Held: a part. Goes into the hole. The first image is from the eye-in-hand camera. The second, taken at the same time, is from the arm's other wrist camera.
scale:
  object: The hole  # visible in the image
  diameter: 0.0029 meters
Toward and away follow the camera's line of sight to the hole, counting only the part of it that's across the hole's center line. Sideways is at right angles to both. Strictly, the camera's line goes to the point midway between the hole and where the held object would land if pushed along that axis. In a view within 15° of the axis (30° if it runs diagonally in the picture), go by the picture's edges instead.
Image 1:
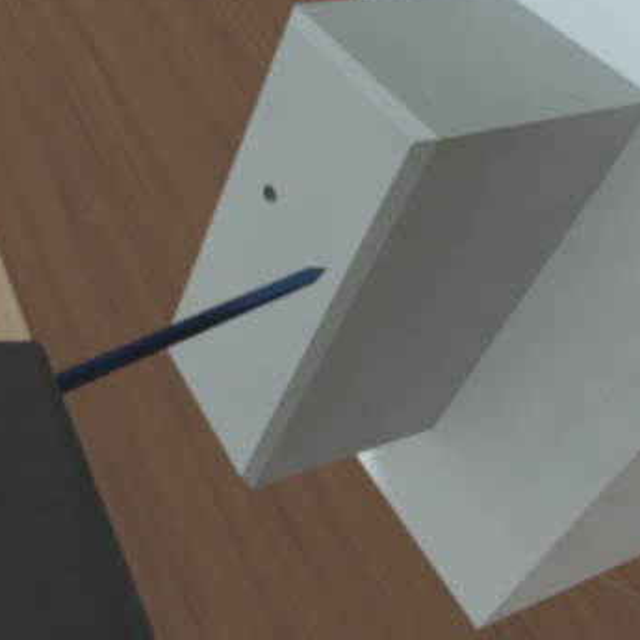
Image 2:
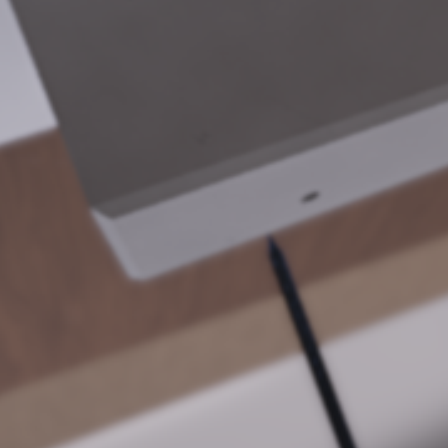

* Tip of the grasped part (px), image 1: (325, 268)
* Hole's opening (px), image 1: (269, 194)
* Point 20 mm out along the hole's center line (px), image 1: (147, 218)
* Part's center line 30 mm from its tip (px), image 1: (129, 353)
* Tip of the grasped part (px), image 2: (268, 233)
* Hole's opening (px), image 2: (310, 197)
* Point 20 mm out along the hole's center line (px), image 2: (370, 328)
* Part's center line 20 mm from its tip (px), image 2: (328, 395)
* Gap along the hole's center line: 9 mm
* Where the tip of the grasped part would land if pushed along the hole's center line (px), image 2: (237, 163)
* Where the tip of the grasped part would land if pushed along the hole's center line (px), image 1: (386, 254)
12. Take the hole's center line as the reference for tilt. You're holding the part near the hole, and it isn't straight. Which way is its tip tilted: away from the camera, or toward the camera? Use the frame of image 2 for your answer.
away
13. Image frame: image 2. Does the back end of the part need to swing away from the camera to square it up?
Yes
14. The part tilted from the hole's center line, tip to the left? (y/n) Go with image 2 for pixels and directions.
No
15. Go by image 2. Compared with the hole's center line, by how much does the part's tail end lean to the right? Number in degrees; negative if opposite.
-2
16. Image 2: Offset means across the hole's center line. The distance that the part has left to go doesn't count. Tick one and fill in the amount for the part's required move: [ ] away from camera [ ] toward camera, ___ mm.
Away from camera, 20 mm
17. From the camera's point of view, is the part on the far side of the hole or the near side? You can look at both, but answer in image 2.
The near side
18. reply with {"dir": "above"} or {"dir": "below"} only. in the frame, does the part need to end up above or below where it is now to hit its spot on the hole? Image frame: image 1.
{"dir": "above"}
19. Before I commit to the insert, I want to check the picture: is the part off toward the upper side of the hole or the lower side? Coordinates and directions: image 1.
It's off toward the lower side in the picture.
